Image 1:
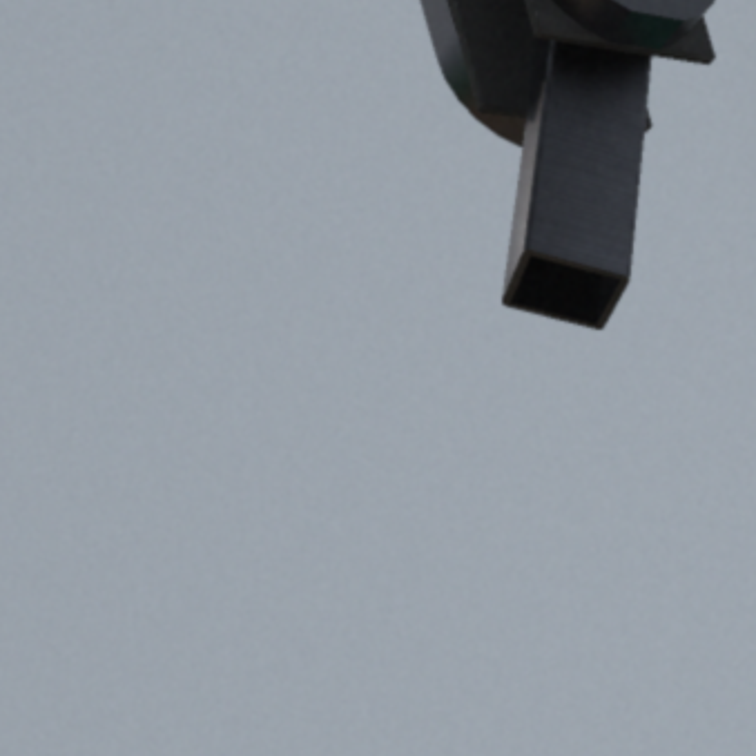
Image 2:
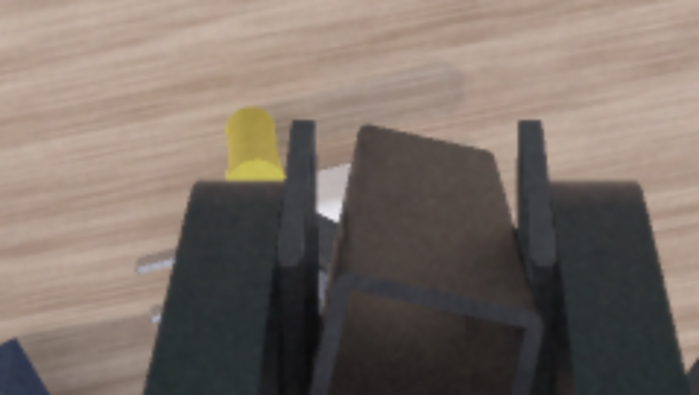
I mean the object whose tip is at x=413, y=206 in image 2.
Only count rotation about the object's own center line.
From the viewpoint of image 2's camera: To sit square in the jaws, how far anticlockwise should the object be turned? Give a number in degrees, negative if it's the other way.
12
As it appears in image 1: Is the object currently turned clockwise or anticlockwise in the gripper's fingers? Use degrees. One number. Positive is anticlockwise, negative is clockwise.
12
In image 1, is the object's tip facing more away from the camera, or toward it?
Toward
